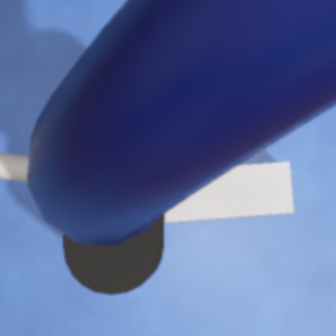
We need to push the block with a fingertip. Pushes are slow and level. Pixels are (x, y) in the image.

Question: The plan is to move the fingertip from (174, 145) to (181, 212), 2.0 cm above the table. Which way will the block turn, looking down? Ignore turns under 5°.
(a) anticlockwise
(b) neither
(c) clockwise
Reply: a
